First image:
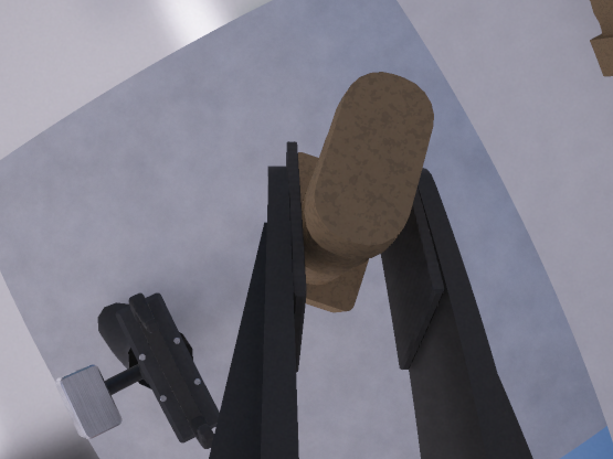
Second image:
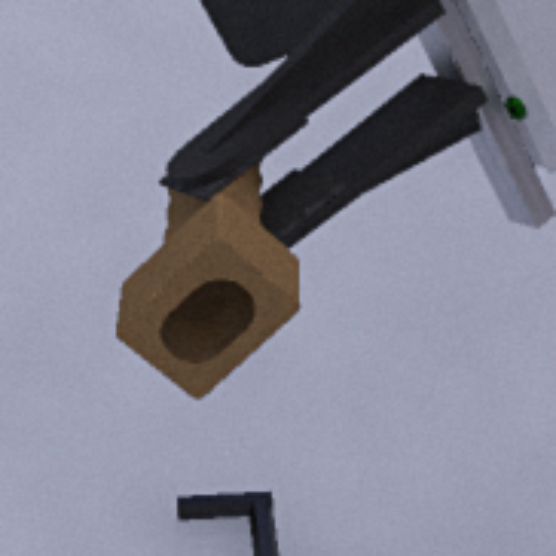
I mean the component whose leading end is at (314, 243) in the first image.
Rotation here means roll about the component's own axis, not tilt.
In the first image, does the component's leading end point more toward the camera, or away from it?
Away

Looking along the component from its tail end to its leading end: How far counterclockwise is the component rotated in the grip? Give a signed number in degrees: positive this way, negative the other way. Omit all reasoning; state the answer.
-19

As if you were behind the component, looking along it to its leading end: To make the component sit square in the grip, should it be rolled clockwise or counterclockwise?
Counterclockwise

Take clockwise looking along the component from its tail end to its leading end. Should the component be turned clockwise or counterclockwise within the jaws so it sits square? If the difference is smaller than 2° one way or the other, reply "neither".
Counterclockwise
